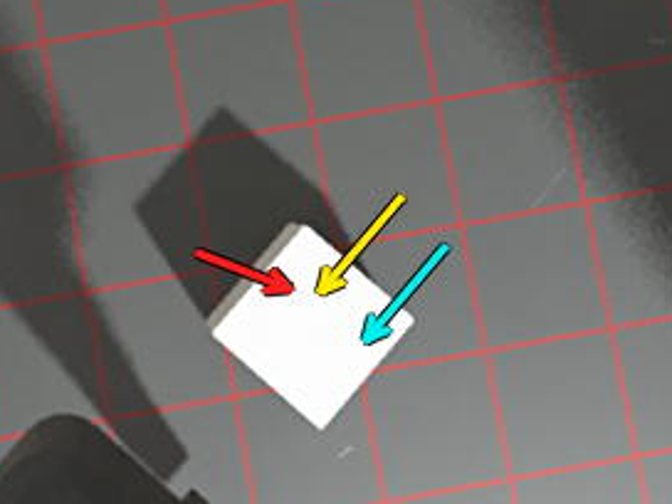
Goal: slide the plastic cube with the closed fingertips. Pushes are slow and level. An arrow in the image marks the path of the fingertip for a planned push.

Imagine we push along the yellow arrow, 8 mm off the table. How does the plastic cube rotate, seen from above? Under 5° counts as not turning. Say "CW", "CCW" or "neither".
neither
